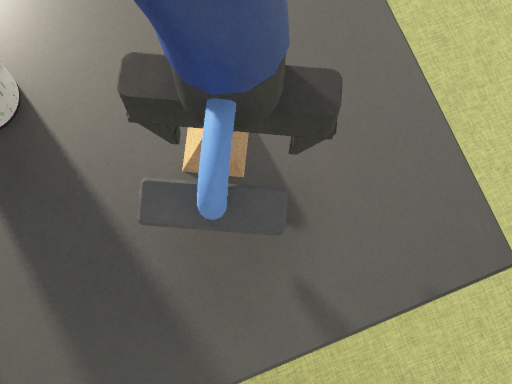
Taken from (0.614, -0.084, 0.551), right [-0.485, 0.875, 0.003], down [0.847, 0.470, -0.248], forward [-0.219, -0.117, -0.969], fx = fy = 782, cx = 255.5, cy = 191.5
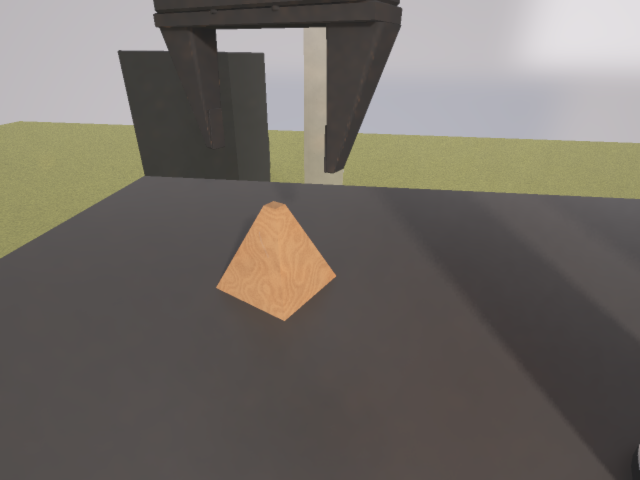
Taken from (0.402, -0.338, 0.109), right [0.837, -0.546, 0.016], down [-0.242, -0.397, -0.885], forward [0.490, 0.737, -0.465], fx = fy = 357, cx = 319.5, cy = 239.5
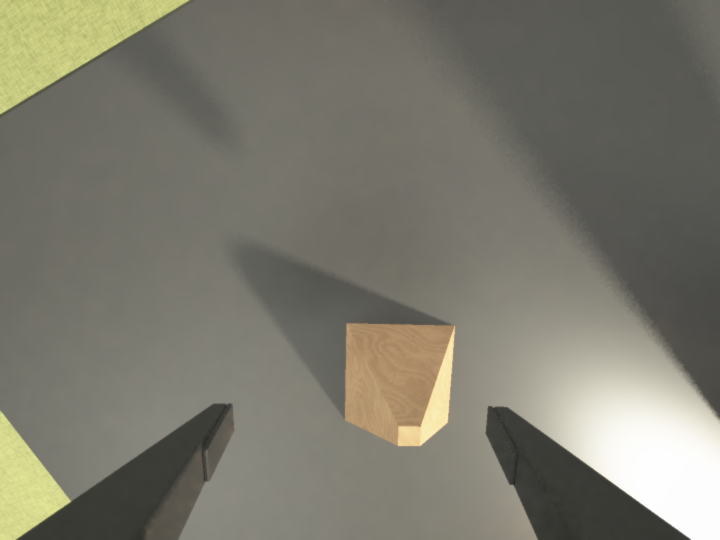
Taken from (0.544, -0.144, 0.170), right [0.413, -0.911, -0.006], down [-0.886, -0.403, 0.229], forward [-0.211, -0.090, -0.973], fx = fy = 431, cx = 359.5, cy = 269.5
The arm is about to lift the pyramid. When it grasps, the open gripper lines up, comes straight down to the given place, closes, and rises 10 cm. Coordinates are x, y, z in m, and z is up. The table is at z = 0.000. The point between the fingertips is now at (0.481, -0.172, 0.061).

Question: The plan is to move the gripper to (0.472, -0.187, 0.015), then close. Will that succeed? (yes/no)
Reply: yes
